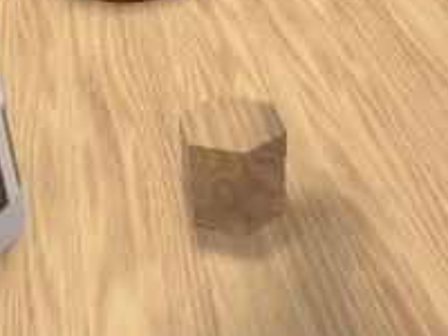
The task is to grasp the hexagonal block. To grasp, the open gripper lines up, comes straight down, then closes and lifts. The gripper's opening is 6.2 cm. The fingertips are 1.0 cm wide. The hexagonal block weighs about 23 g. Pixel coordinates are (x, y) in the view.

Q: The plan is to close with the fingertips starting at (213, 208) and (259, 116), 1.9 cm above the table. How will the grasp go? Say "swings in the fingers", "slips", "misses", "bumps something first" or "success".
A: success
